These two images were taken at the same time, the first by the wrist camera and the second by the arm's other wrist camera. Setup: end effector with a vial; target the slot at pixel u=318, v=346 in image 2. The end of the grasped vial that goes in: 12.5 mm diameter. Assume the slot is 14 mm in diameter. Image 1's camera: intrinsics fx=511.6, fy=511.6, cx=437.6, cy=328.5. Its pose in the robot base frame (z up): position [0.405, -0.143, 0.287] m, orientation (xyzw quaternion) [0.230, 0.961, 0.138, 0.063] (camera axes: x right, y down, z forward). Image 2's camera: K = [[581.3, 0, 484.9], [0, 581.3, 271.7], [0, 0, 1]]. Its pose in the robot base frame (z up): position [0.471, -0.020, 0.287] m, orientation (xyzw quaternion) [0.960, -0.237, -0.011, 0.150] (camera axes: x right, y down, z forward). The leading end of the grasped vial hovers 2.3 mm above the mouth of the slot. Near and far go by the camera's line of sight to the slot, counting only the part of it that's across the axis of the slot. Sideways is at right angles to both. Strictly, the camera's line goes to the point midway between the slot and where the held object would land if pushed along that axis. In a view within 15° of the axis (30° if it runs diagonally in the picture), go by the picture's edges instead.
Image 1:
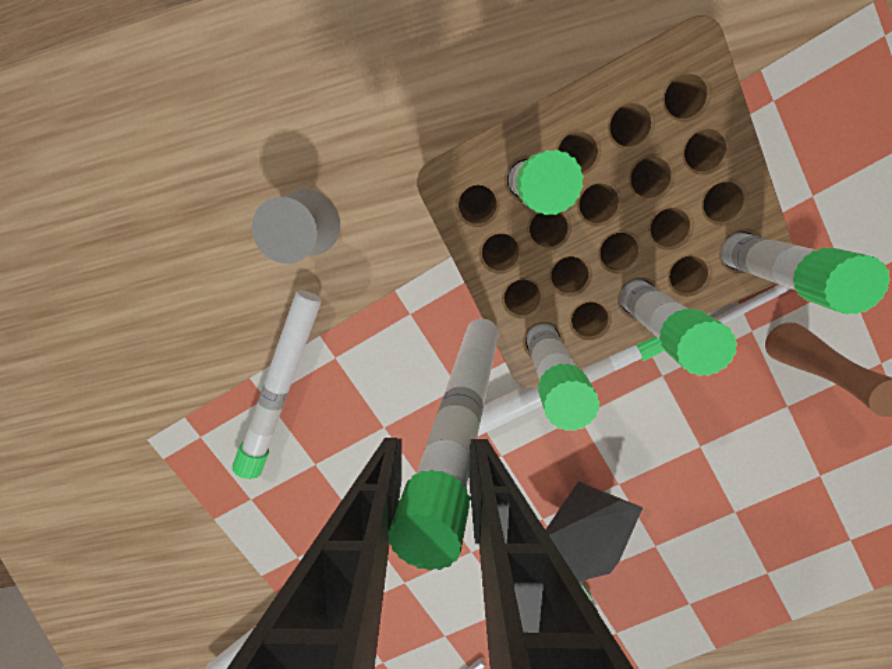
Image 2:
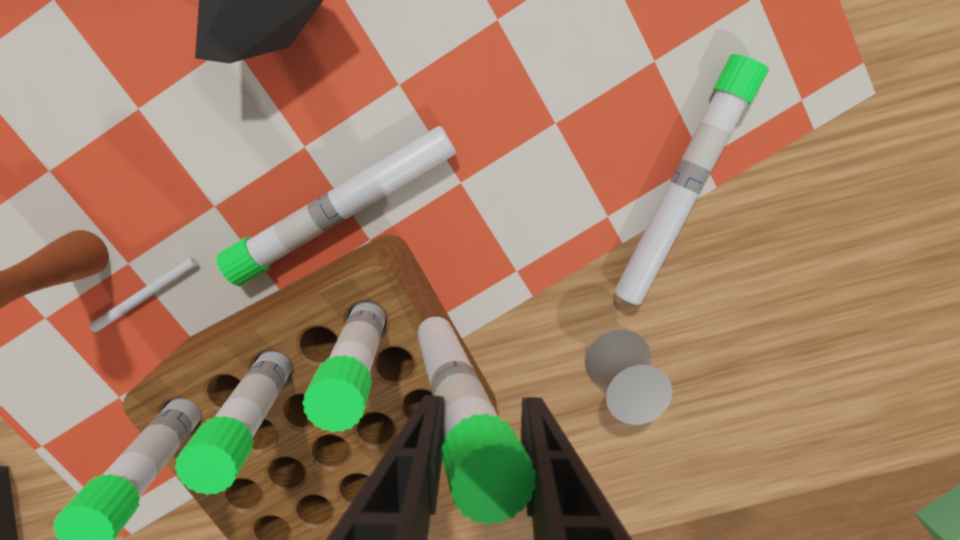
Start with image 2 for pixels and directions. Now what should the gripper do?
Tilt the vial's tail end 5 degrees left and 10 degrees farther from the camera, pivoting on its tip. Move the vial 37.3 mm left and 18.3 mm farther from the camera. Then push it straight in.
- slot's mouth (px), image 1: [590, 320]
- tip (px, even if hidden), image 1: [482, 332]
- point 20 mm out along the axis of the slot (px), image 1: [603, 336]
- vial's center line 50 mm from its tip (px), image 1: [463, 402]
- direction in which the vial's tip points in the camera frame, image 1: [0.19, -0.41, 0.89]
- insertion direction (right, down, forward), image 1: [0.06, -0.30, 0.95]
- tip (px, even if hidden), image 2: [434, 333]
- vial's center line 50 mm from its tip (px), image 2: [453, 381]
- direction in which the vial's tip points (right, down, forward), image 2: [-0.19, -0.16, 0.97]
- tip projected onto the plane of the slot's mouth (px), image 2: [435, 330]
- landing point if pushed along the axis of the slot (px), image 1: [482, 330]
